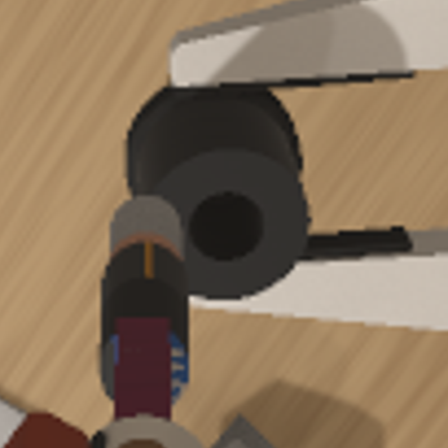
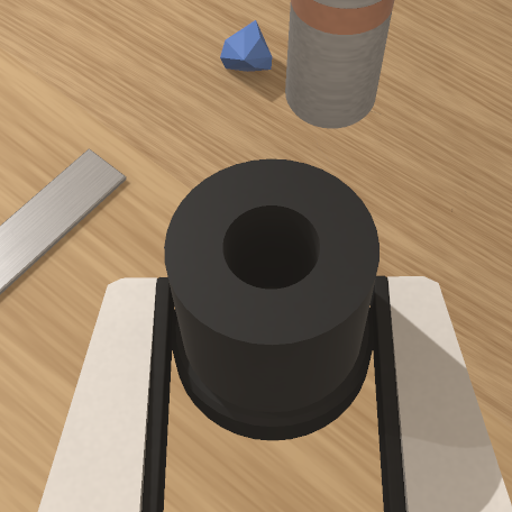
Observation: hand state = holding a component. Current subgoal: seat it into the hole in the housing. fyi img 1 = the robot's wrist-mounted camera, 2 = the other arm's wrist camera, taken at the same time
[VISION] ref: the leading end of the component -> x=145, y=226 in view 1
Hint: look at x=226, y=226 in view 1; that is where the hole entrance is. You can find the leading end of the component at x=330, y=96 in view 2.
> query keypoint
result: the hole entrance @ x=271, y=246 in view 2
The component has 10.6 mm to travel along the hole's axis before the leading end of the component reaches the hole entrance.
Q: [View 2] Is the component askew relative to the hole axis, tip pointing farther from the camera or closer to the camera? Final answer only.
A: Closer

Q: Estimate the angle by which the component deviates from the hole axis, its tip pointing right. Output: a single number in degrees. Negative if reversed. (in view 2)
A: -2

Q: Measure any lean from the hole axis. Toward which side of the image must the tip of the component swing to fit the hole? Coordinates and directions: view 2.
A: Right
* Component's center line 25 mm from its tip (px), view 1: x=144, y=314

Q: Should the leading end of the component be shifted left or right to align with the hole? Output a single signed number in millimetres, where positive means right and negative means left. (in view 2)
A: -5.2

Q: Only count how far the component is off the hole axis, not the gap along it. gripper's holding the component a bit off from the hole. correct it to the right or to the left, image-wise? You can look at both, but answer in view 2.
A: to the left
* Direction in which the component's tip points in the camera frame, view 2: [0.02, 0.53, 0.85]
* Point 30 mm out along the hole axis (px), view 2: x=269, y=36
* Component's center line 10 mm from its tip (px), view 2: x=339, y=17
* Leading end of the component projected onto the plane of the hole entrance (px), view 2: x=324, y=160
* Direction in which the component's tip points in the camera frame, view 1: [0.05, -0.45, 0.89]

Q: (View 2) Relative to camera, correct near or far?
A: Near

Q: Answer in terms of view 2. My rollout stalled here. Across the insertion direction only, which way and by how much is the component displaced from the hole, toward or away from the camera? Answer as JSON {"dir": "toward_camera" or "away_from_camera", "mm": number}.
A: {"dir": "away_from_camera", "mm": 11.2}
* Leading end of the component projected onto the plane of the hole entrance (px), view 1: x=142, y=192

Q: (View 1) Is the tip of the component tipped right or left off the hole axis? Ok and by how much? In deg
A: 3° right

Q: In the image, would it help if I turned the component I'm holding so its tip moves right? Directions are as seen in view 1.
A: No

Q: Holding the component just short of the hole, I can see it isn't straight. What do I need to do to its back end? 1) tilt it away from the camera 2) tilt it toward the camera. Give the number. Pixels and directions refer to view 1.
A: 1
